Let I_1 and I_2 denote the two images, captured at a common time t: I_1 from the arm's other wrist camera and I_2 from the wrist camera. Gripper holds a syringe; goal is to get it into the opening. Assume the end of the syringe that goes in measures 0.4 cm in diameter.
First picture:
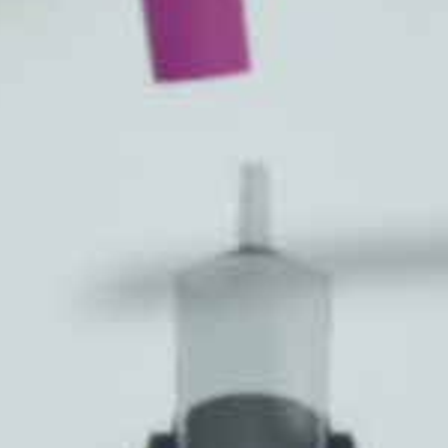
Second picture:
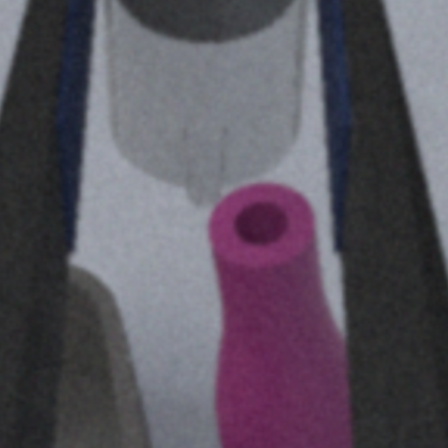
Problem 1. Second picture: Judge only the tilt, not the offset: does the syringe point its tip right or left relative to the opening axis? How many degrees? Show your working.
Tip at (203,194)
20 mm back along its center line: (205,59)
If it were straight, that would be at (177,51)
The difference has a component of 26.2 px right
At about 10.82 px/mm, that's 26.2 / 10.82 = 2.4 mm
Its tail end leans asin(2.4 / 20) = 7° that way, so its tip points left
So: Left, 7°
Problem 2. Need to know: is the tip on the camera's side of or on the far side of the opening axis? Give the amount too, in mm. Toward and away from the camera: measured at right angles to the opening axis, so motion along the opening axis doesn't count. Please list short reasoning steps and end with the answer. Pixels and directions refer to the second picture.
The second picture: tip at (203,194), opening at (261,223)
The first picture: tip at (255,164), opening at (202,76)
Let g be the gap along the axis, d the offset away from the second picture's camera, and s the offset to the right in the second picture
s ≈ -5.3 mm
In the second picture it looks 3.7 mm out along the axis: 0.65 g + 0.76 d + 0.02 s = 3.7
In the first picture it looks 10.3 mm out along the axis: 1.0 g - 0.06 d - 0.01 s = 10.3
Solving: g = 10.0 mm, d = -3.6 mm
So: Camera's side, 3.6 mm
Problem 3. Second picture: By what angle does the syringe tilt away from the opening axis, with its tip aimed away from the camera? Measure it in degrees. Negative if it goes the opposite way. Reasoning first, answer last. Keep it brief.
Tip at (203,194)
20 mm back along its center line: (205,59)
If it were straight, that would be at (177,51)
The difference has a component of 11.0 px towards the camera
At about 7.51 px/mm, that's 11.0 / 7.51 = 1.5 mm
Its tail end leans asin(1.5 / 20) = 4° that way, so its tip points away from the camera
So: 4
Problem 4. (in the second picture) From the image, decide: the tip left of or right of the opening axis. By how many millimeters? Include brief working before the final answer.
Tip at (203,194), opening at (261,223)
Gap along the axis ≈ 10.0 mm
Pushed straight in, it lands at (215,258)
Its miss has a component of 50.8 px left
Scale that way ≈ 9.54 px/mm
Offset = 50.8 / 9.54 = 5.3 mm
So: Left, 5.3 mm
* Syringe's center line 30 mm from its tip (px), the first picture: (252,410)
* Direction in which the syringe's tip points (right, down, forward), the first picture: [0.01, -0.97, -0.25]
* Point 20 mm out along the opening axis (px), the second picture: (240,90)
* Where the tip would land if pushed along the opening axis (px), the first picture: (244,74)
